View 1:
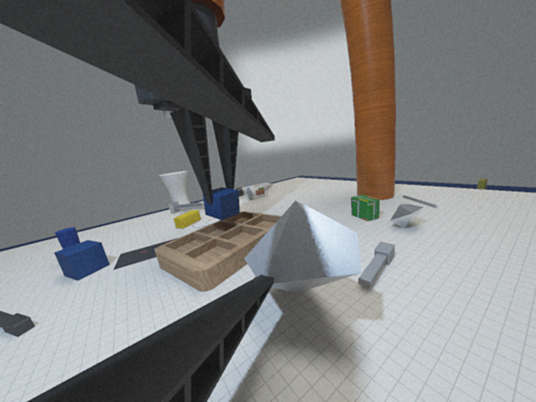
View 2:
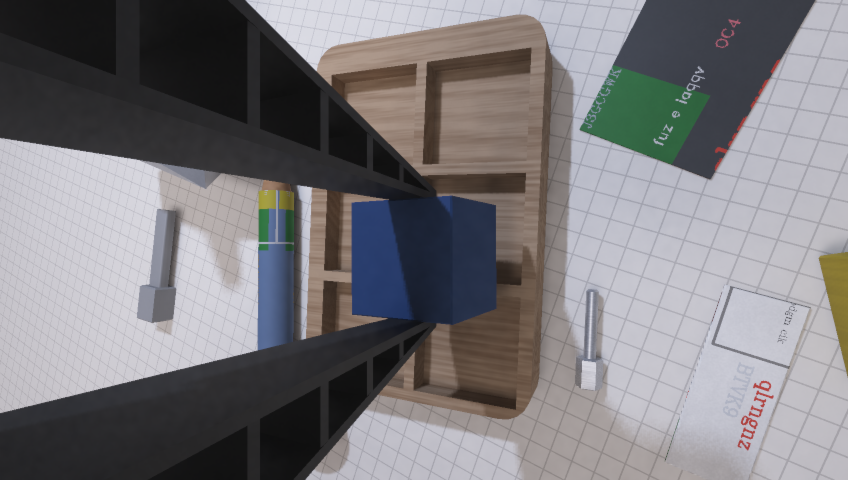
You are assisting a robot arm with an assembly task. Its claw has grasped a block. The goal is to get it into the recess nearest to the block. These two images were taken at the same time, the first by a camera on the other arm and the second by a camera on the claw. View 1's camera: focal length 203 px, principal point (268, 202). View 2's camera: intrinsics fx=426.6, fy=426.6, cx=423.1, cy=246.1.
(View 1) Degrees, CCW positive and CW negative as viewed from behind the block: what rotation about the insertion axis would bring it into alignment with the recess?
-2°
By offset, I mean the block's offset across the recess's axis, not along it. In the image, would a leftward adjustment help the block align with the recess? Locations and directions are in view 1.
Yes
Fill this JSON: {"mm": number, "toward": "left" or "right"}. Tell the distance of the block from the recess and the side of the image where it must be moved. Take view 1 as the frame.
{"mm": 10, "toward": "left"}
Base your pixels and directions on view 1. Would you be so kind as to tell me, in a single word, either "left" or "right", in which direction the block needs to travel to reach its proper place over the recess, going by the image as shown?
left
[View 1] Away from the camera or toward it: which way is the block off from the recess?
away
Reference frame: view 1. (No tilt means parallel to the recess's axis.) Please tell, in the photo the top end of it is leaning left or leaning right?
right
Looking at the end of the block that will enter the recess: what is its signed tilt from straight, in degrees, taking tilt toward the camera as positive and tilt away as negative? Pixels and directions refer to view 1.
-5°
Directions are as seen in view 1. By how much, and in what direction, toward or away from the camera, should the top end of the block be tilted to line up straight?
5° away from the camera
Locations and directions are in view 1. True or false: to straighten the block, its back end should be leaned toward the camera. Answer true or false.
false
